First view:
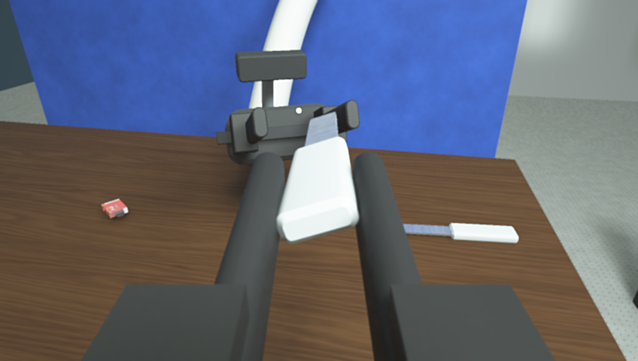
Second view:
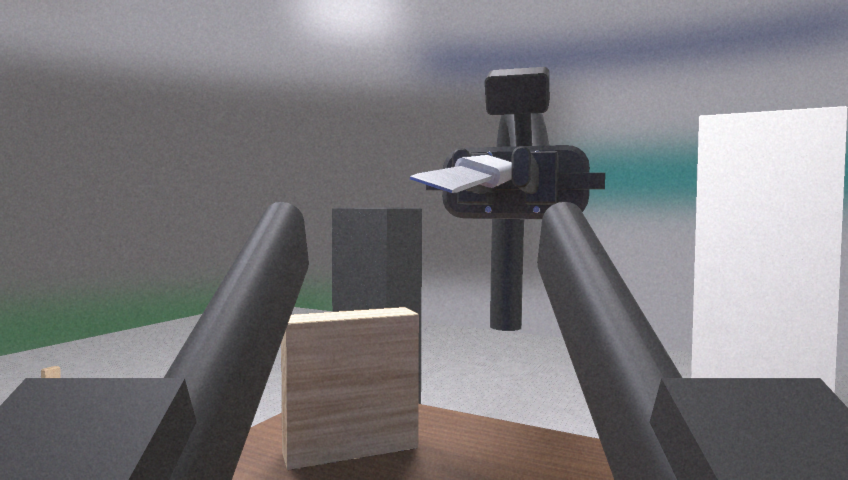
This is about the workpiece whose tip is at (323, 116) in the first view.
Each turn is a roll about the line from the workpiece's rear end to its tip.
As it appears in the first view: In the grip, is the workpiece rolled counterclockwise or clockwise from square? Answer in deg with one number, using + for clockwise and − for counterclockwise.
-18

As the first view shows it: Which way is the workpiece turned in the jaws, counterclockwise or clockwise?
counterclockwise

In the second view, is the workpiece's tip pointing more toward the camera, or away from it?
toward

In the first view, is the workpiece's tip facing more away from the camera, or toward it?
away

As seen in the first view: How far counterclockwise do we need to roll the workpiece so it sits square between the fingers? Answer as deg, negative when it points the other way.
-18
